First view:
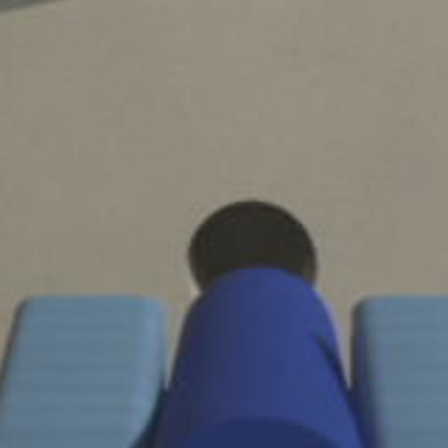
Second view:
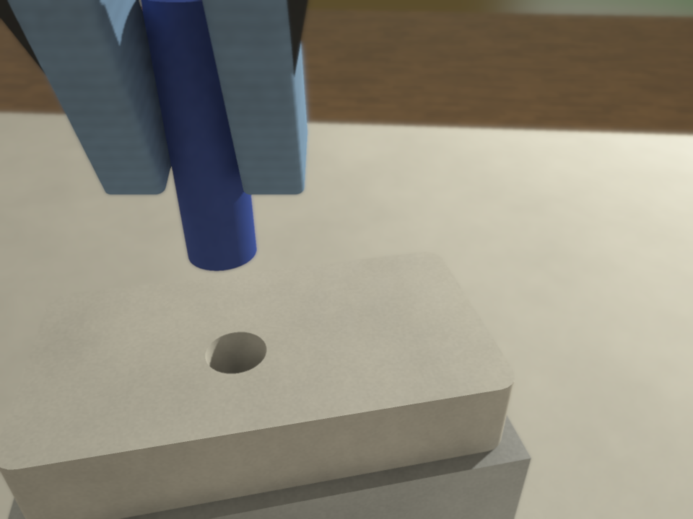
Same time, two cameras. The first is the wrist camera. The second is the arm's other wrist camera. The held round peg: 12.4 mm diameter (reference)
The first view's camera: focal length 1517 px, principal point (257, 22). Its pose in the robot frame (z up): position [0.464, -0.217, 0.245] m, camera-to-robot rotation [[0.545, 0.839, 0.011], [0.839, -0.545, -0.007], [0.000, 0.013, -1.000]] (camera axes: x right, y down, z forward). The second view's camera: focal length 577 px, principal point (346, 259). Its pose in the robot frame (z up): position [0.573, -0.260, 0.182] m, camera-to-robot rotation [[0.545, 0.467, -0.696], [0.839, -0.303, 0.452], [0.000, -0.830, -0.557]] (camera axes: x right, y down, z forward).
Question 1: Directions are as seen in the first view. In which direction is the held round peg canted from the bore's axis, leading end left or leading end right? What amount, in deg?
0°
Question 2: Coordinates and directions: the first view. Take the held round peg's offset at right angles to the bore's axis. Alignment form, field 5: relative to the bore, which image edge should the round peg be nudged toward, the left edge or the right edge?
Left edge
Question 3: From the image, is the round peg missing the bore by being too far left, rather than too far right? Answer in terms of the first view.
No
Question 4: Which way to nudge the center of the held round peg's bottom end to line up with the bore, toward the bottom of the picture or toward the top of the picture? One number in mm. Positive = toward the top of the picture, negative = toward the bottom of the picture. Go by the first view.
2
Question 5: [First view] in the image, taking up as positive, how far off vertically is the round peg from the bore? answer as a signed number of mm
-2 mm
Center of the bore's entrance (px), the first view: (251, 266)
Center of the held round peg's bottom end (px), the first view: (257, 345)
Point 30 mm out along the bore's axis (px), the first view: (249, 334)
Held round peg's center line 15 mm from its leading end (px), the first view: (257, 394)
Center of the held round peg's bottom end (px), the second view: (222, 251)
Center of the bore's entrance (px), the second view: (236, 351)
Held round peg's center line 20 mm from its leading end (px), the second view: (208, 149)
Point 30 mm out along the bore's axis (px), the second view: (218, 229)
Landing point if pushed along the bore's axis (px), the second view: (237, 357)
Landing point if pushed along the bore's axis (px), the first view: (257, 283)
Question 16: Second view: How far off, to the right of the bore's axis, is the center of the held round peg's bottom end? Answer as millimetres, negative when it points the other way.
0
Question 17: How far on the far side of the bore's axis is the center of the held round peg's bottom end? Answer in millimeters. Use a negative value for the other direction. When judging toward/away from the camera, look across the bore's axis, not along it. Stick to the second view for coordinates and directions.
-2
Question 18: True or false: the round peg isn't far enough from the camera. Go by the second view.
True
